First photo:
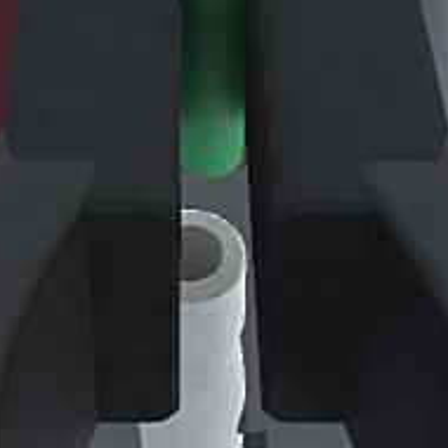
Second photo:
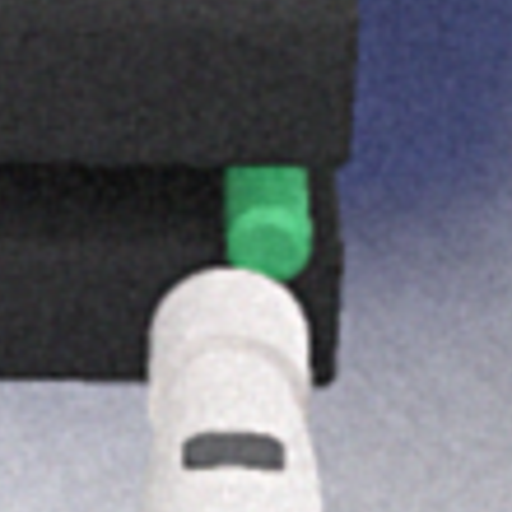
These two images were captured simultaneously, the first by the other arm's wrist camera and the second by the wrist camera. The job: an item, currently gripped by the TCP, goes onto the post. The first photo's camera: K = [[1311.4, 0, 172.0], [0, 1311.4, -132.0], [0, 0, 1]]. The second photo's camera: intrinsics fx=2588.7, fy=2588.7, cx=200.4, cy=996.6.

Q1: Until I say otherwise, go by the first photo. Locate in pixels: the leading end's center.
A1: (189, 252)
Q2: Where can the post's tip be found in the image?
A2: (209, 158)
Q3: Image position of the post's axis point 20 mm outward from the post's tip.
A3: (205, 313)
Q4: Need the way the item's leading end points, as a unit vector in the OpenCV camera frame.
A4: [-0.02, -0.81, -0.59]
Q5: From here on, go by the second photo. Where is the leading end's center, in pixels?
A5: (228, 339)
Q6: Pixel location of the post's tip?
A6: (268, 251)
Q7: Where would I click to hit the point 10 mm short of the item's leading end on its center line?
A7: (229, 424)
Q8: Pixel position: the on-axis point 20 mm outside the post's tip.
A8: (276, 418)
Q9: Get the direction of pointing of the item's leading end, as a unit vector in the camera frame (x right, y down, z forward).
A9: [0.00, -0.66, 0.75]
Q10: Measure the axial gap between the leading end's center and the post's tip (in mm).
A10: 8.4
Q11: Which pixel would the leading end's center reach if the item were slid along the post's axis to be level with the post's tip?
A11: (227, 273)
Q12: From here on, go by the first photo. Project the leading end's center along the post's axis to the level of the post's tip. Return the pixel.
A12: (190, 183)
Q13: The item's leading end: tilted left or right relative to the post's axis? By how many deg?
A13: 1 degree left
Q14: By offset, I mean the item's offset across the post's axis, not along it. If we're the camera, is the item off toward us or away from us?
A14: toward us
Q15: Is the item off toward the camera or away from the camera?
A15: toward the camera
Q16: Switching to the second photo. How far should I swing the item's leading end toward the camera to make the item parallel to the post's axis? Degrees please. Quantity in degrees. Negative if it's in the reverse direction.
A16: 1
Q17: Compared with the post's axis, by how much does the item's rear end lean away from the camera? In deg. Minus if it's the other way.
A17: -1
